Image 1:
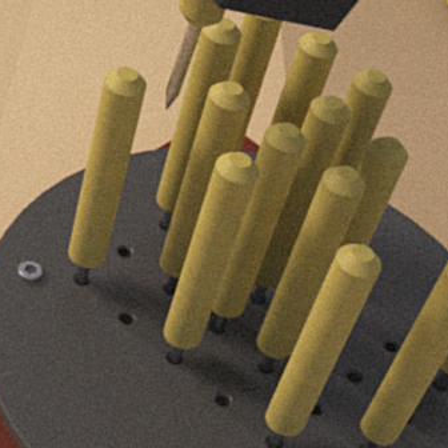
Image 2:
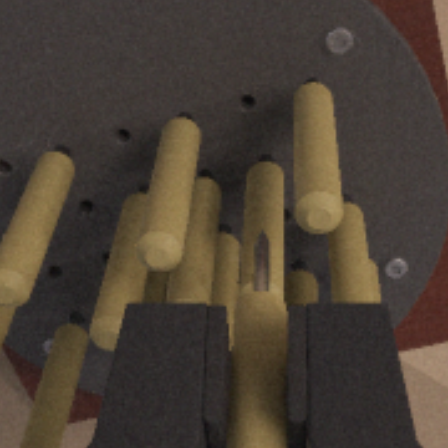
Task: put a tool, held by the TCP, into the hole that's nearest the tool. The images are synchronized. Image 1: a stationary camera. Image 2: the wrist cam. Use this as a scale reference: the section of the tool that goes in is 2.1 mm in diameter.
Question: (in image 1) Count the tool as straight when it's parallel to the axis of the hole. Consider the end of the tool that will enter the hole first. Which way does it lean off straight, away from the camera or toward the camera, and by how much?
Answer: Toward the camera, 3°
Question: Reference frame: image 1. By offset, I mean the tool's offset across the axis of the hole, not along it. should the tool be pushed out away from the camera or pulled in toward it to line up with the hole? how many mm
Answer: pulled in toward the camera, 2.2 mm
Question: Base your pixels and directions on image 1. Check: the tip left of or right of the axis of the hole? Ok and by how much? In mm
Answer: 2.6 mm left
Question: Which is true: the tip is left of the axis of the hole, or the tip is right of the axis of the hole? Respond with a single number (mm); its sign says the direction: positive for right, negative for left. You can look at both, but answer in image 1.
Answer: -2.6
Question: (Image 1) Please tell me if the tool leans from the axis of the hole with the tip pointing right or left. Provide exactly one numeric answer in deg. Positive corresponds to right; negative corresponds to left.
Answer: -4
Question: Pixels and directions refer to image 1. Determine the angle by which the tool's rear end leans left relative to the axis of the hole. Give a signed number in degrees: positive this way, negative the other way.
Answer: -4
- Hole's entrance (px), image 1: [127, 318]
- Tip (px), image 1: [166, 109]
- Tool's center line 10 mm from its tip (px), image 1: [186, 52]
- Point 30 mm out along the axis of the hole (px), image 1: [162, 191]
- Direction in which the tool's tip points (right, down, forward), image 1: [-0.26, 0.63, 0.73]
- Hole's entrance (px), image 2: [247, 103]
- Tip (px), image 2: [262, 230]
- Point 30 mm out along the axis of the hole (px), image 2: [241, 186]
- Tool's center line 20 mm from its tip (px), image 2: [260, 327]
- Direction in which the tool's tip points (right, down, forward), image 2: [0.00, -0.67, 0.74]
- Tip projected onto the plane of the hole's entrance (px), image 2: [267, 101]
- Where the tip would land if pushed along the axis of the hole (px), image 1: [115, 305]
